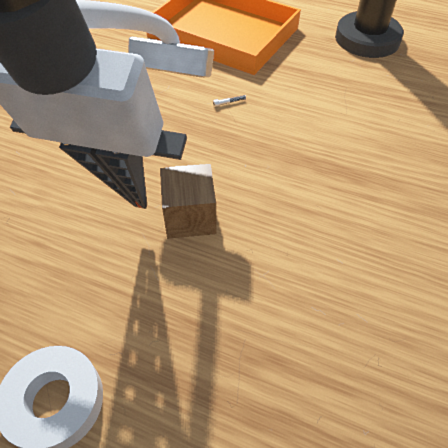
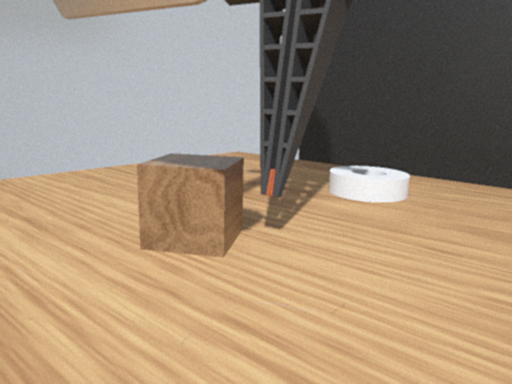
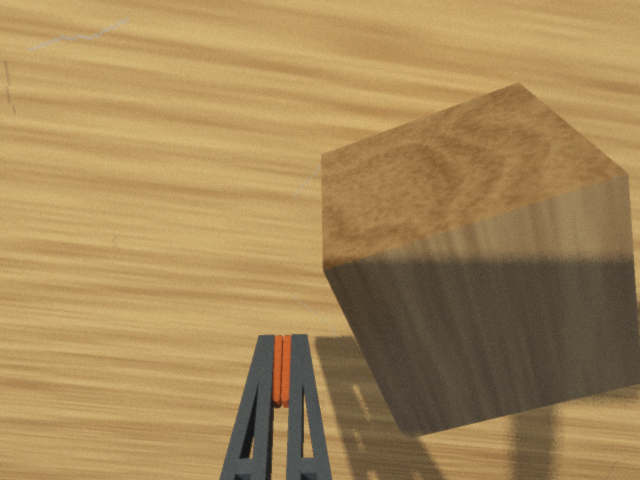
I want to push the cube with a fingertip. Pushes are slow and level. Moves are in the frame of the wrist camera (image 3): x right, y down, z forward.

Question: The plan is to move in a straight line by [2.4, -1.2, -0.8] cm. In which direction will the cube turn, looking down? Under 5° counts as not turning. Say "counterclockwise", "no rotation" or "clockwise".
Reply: no rotation
